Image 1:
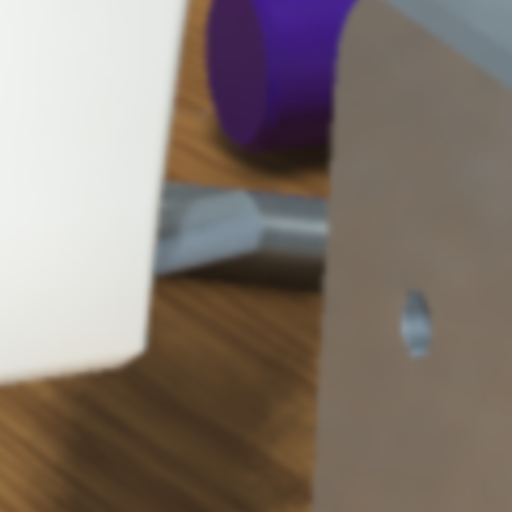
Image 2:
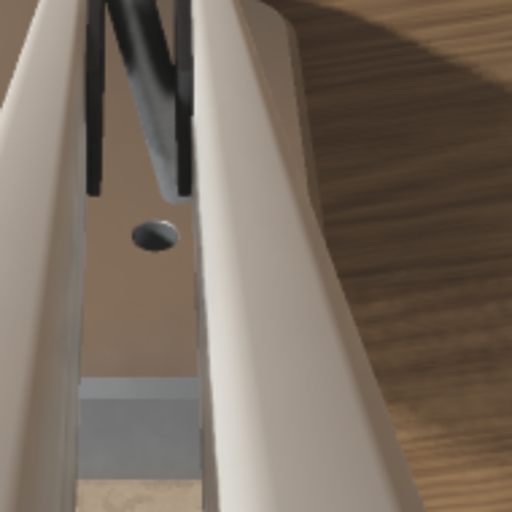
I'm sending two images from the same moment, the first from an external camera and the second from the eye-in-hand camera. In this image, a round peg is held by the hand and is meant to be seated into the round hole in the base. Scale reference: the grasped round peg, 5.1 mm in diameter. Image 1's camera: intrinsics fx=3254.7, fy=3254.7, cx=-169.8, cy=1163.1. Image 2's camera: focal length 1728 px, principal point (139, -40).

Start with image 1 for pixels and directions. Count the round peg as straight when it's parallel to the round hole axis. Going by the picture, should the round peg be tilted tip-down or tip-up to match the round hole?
tip-down
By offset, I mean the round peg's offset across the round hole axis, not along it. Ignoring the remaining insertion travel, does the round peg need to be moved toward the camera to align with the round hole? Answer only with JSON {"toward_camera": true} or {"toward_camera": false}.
{"toward_camera": false}
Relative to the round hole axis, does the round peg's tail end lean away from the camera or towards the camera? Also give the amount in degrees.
Towards, 12°
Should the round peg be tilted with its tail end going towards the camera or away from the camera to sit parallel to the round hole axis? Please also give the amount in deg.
Away, 12°
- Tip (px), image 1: (243, 221)
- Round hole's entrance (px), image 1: (416, 322)
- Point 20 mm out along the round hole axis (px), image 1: (196, 355)
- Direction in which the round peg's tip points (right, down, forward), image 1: [0.87, -0.31, 0.38]
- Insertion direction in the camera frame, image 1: [0.96, -0.19, 0.20]
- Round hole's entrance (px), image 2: (155, 235)
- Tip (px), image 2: (183, 188)
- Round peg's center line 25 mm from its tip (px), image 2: (132, 7)
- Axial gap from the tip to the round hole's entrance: 15 mm
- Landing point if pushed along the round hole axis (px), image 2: (181, 289)
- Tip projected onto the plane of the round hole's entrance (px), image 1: (409, 197)
